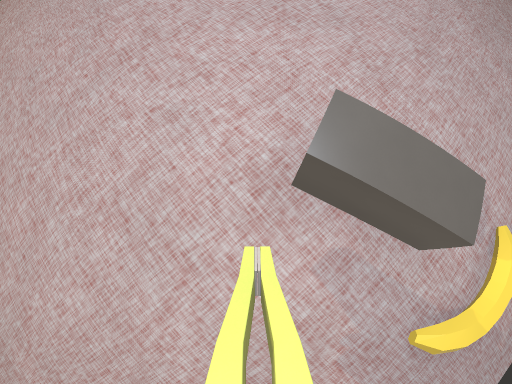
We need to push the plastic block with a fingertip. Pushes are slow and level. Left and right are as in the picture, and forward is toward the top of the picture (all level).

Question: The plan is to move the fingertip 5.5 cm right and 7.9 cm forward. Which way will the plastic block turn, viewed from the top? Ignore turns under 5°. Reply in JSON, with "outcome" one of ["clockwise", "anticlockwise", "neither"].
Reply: {"outcome": "clockwise"}

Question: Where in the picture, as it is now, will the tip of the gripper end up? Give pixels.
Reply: [346, 124]

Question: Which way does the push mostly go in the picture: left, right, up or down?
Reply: up

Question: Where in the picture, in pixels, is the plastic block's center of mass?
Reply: [389, 182]

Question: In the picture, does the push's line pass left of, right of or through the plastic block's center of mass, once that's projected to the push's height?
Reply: Left of it

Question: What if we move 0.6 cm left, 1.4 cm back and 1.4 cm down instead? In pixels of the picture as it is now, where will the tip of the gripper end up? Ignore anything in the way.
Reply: [247, 284]
